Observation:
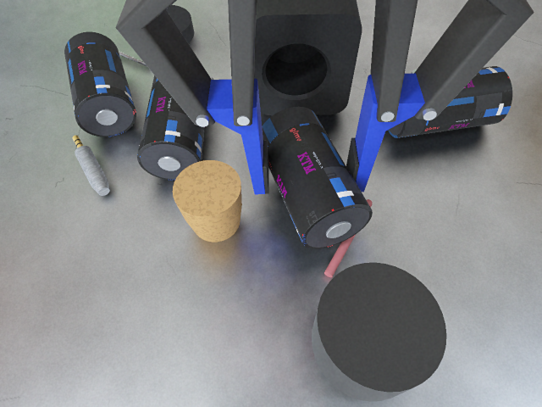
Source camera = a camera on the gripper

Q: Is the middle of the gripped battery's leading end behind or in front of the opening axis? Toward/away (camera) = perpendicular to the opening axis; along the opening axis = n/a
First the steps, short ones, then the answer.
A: Tip at (287, 131), opening at (296, 74)
Gap along the axis ≈ 39.0 mm
Pushed straight in, it lands at (286, 80)
Its miss has a component of 6.1 px away from the viewer
Scale that way ≈ 1.43 px/mm
Offset = 6.1 / 1.43 = 4.3 mm
Answer: Behind
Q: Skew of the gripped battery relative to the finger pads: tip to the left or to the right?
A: Left
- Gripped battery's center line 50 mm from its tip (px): (327, 208)
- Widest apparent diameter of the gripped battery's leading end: 64 px
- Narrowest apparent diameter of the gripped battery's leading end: 41 px
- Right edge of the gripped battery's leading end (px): (317, 122)
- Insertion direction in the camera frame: [0.00, -0.84, 0.54]
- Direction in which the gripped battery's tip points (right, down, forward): [-0.33, -0.78, 0.53]
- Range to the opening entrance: 22.8 cm
